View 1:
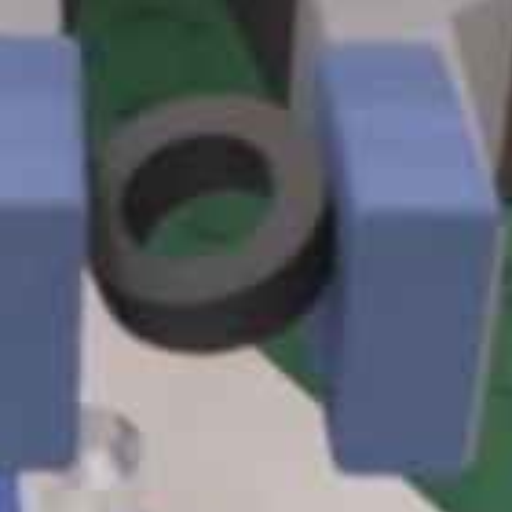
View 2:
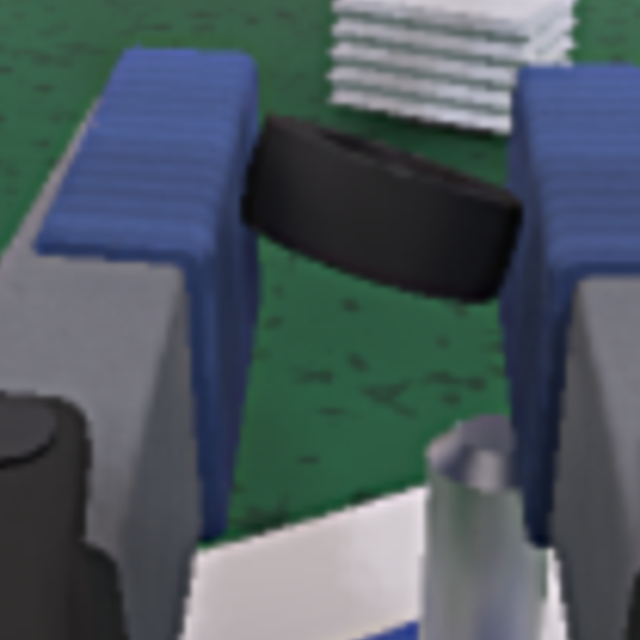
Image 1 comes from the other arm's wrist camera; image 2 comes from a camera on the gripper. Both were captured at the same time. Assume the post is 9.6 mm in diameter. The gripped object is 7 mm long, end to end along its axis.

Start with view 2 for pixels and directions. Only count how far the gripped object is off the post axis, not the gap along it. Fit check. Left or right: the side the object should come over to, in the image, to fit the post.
Right
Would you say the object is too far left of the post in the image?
Yes
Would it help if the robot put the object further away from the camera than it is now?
Yes
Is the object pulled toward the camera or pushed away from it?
pulled
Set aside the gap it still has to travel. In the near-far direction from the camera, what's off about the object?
It's too near the camera.
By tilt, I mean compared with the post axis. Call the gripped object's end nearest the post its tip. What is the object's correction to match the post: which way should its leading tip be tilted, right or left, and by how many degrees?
Right, 15 degrees
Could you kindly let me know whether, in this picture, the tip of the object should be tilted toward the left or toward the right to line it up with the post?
The tip should be tilted toward the right.
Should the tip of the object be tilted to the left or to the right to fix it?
The tip should be tilted to the right.
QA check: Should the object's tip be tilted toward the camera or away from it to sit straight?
The tip should be tilted 15° away from the camera.
